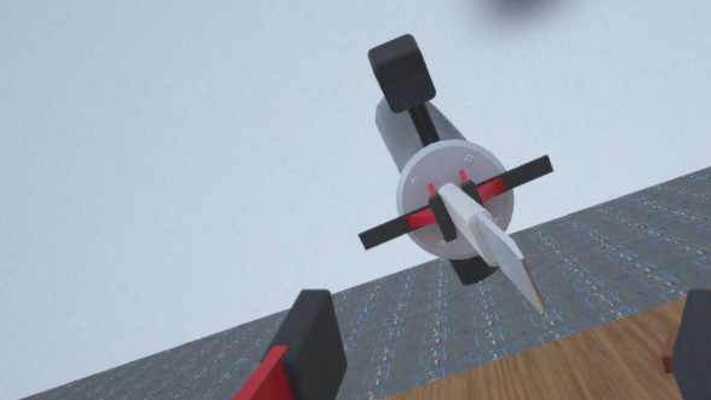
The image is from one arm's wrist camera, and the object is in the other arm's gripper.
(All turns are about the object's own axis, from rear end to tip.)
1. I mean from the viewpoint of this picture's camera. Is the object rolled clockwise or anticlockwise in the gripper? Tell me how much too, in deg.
Anticlockwise, 3.6°
